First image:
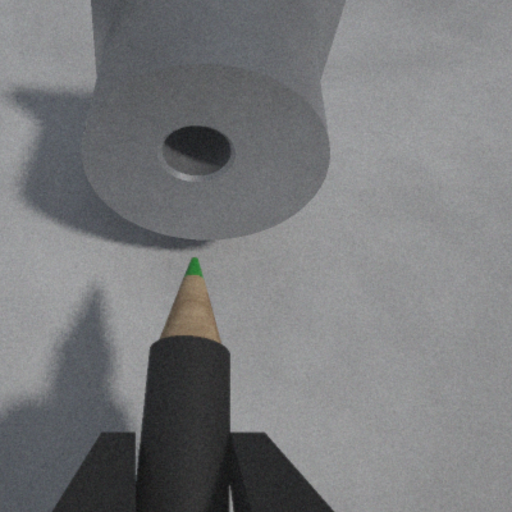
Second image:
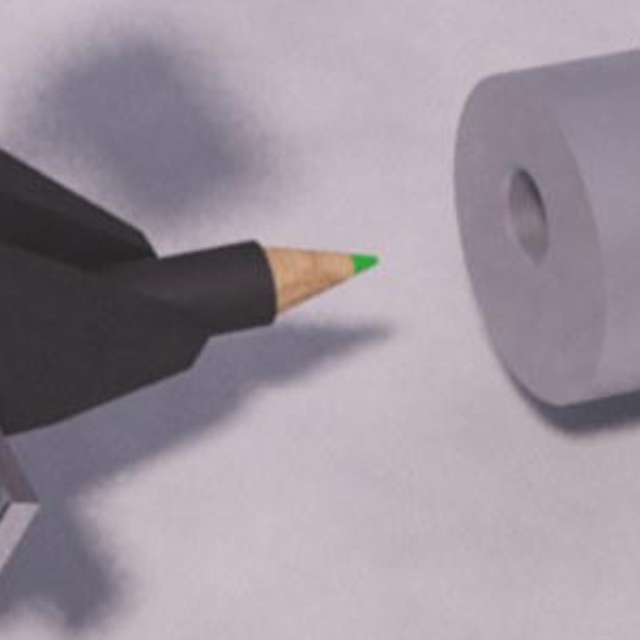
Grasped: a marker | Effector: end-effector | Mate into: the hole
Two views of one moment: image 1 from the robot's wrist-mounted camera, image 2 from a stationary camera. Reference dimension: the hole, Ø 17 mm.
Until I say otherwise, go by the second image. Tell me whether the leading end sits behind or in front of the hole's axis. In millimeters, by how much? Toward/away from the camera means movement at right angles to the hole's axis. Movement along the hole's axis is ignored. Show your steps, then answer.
The second image: leading end at (377, 260), hole at (524, 216)
The first image: leading end at (194, 259), hole at (196, 155)
Let g be the gap along the axis, d the offset away from the second image's camera, and s the offset downward in the second image
s ≈ 2.8 mm
In the second image it looks 27.1 mm out along the axis: 0.92 g + 0.4 d = 27.1
In the first image it looks 1.1 mm across the axis (right is positive): -0.71 d + 0.71 s = 1.1
Solving: g = 28.9 mm, d = 1.3 mm
Answer: 1.3 mm behind
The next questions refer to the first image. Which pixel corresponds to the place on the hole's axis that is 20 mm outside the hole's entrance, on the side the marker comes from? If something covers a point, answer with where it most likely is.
(192, 218)
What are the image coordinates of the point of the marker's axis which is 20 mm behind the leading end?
(190, 343)
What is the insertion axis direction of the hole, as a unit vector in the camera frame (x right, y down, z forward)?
[0.10, -0.79, 0.60]
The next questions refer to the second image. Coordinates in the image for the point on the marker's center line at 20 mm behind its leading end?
(273, 280)
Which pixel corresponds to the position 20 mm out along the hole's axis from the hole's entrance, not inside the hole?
(422, 235)
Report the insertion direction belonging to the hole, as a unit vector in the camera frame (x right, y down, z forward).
[0.96, -0.16, 0.22]
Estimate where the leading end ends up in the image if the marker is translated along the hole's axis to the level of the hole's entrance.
(524, 231)
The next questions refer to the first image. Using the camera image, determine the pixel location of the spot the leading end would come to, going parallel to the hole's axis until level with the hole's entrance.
(199, 163)
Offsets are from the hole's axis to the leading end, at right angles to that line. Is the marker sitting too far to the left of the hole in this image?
No
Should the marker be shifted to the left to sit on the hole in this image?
Yes
